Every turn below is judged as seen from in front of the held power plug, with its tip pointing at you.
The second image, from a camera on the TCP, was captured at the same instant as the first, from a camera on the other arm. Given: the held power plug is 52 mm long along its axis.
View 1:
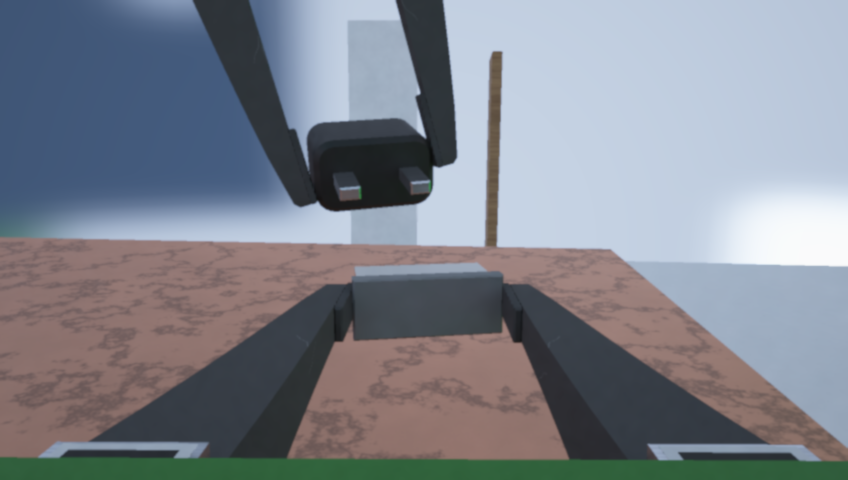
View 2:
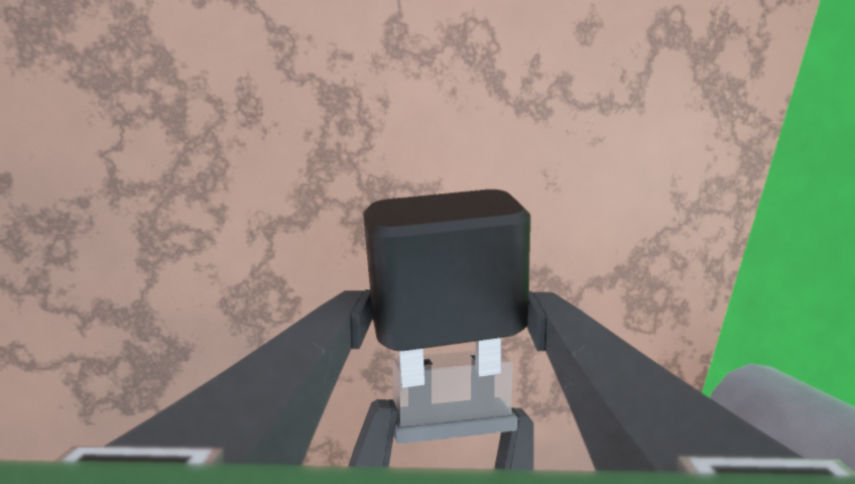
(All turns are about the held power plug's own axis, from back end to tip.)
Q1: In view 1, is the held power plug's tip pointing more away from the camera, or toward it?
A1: Toward
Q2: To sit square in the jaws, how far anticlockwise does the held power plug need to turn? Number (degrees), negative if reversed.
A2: +12
